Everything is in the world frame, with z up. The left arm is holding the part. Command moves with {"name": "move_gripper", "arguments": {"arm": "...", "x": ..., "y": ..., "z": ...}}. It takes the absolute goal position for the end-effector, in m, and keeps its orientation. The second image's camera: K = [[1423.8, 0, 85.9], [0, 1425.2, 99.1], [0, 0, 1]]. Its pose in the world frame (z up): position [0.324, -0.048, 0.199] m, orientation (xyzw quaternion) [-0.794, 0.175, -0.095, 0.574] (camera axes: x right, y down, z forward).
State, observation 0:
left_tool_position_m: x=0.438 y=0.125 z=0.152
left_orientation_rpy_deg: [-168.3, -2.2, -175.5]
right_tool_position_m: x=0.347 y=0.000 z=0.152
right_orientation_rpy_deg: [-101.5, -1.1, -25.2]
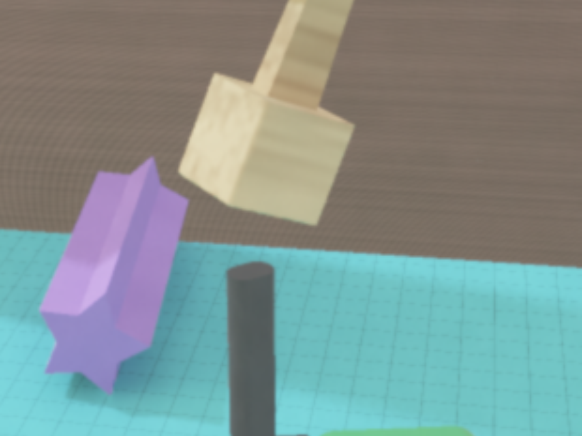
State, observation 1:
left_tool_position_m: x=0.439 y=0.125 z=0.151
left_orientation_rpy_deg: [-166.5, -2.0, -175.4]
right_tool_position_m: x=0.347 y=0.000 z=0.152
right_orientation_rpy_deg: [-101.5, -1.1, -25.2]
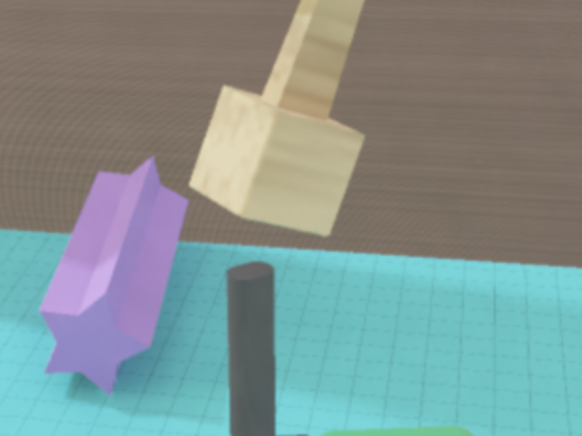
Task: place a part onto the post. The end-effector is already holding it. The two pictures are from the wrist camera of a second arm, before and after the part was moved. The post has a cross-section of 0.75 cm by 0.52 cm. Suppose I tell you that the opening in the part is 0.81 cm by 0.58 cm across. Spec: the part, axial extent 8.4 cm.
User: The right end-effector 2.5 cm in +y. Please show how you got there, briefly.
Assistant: Now at x=0.347 y=0.000 z=0.152
Move by x=0.000 y=0.025 z=0.000
x: 0.347 + 0.000 = 0.347
y: 0.000 + 0.025 = 0.025
z: 0.152 + 0.000 = 0.152
Answer: {"name": "move_gripper", "arguments": {"arm": "right", "x": 0.347, "y": 0.025, "z": 0.152}}
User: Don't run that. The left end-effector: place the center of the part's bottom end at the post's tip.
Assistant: {"name": "move_gripper", "arguments": {"arm": "left", "x": 0.438, "y": 0.126, "z": 0.141}}
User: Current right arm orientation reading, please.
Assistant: [-101.5, -1.1, -25.2]
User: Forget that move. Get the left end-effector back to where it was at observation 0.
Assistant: {"name": "move_gripper", "arguments": {"arm": "left", "x": 0.438, "y": 0.125, "z": 0.152}}
